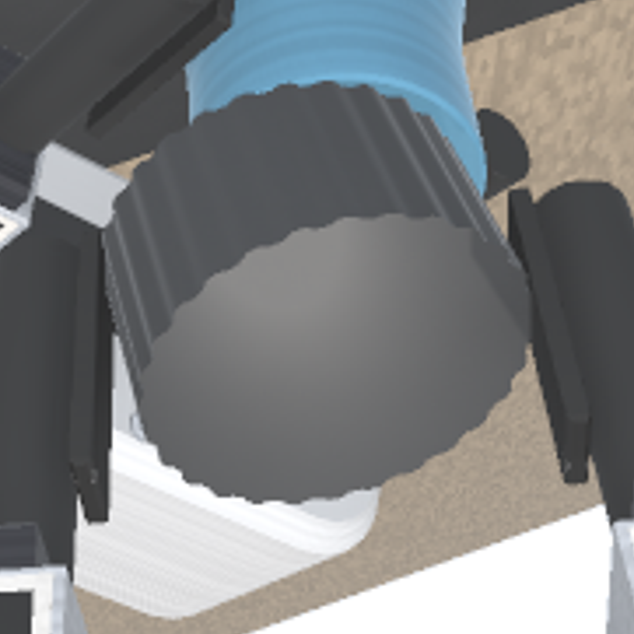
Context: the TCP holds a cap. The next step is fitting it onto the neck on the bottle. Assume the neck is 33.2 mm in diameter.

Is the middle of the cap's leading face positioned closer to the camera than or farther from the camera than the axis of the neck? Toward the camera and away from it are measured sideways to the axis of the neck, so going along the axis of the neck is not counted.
closer
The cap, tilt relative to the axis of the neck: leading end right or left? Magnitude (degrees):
13 deg left
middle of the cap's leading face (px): (283, 230)
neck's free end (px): (337, 189)
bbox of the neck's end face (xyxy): [196, 80, 480, 285]
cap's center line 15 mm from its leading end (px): (324, 330)
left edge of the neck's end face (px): (196, 201)
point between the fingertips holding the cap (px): (305, 241)
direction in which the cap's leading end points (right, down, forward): [-0.20, -0.58, 0.79]
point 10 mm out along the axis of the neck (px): (345, 254)
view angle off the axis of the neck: 44 deg
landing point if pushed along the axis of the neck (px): (280, 187)
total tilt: 13 deg
